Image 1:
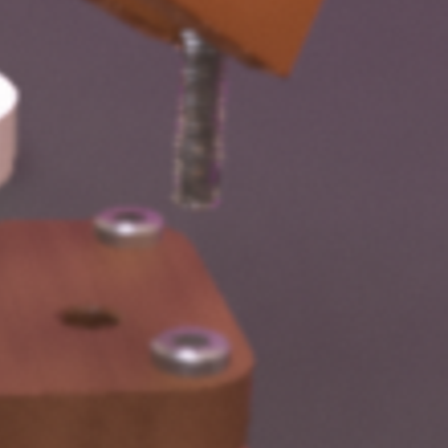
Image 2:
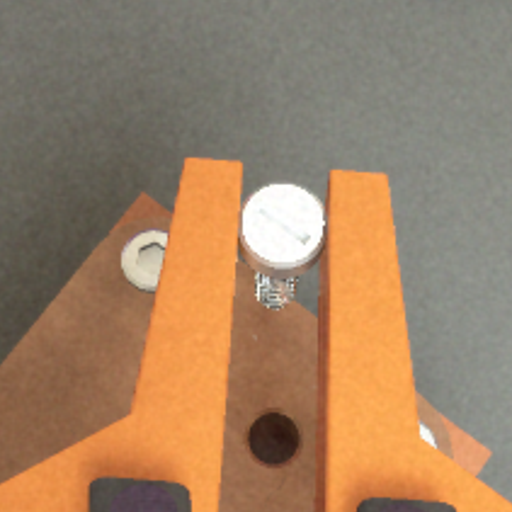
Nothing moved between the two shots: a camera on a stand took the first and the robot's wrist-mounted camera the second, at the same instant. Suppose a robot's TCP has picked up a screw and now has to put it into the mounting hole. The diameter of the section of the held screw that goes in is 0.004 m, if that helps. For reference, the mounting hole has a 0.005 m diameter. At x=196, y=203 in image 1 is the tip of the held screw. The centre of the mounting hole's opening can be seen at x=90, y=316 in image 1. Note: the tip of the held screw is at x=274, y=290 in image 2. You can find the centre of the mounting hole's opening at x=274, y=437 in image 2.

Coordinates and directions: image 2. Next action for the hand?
Move the screw 1.30 cm toward the bottom of the picture. Then slide it straight in.
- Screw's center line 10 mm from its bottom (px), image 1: x=202, y=87
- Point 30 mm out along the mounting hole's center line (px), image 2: x=294, y=387
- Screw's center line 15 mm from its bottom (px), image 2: x=280, y=247
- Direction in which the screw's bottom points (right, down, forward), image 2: [-0.05, 0.37, 0.93]
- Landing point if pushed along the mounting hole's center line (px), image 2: x=270, y=305
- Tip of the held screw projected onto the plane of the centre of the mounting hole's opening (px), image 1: x=191, y=280

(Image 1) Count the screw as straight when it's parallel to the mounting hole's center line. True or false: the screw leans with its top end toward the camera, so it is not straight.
False

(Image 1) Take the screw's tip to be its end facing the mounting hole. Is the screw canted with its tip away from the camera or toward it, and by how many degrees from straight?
Tip toward the camera, 2°
